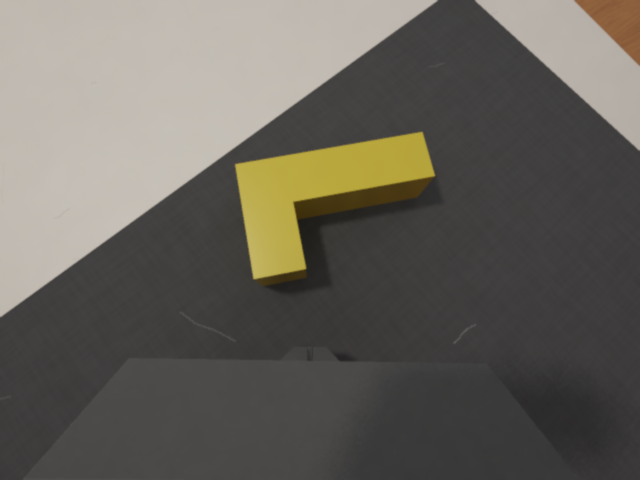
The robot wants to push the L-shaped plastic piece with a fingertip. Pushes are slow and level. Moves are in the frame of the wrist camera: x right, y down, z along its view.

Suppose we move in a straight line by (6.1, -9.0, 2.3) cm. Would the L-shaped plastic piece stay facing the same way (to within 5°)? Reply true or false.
false

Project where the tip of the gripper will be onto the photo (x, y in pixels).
(432, 158)

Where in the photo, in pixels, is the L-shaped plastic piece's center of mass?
(319, 198)
